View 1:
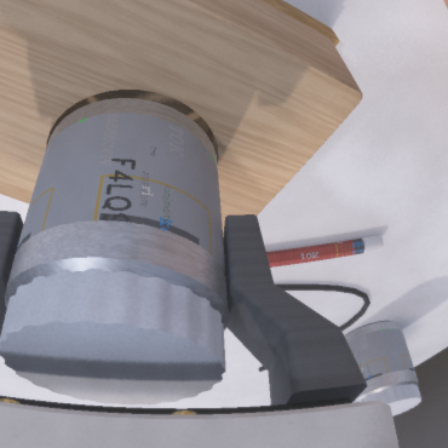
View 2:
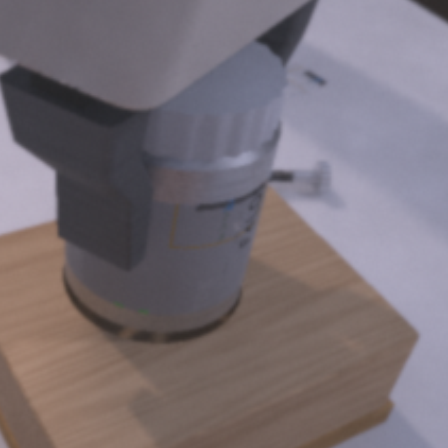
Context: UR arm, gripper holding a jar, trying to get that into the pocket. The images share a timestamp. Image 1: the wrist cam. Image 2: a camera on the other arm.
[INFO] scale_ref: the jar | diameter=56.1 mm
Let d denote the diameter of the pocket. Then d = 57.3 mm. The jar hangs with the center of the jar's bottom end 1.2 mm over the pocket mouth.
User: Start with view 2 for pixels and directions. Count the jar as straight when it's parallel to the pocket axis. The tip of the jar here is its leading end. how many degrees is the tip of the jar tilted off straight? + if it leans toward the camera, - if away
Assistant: +2°
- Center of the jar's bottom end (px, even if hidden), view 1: (131, 163)
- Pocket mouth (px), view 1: (131, 161)
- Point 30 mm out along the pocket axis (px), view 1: (128, 232)
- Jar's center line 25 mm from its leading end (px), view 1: (125, 222)
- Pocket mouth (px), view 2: (153, 276)
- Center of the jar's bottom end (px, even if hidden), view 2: (153, 272)
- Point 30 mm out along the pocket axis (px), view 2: (162, 200)
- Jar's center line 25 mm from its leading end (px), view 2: (162, 209)
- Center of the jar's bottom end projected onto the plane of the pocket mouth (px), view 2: (153, 275)
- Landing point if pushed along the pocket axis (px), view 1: (131, 161)
